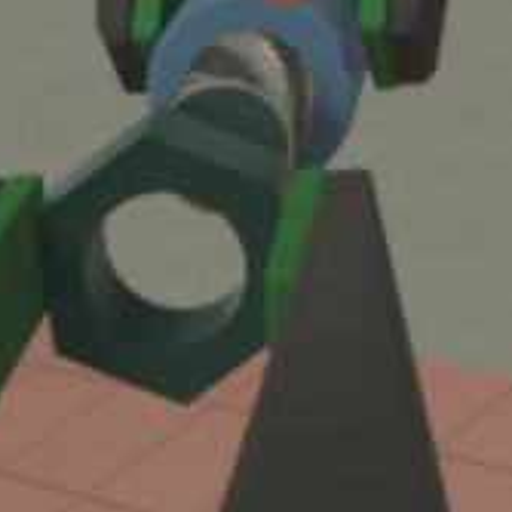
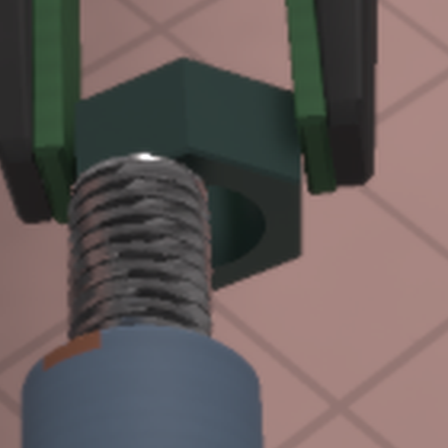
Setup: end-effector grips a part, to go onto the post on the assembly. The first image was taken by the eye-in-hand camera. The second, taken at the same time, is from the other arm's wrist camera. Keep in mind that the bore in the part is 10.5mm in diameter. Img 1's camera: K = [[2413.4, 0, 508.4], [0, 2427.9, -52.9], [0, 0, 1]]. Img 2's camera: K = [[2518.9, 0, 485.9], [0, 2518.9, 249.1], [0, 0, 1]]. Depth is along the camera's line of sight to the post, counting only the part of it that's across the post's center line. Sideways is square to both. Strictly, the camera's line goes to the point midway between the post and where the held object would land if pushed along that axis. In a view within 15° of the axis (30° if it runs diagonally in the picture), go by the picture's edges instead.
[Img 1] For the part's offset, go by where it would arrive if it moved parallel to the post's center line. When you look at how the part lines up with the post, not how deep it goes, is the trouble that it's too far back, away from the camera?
Yes

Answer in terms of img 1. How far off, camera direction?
6.4 mm too far from the camera.

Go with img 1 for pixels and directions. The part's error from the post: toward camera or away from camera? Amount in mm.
Away from camera, 6.4 mm.
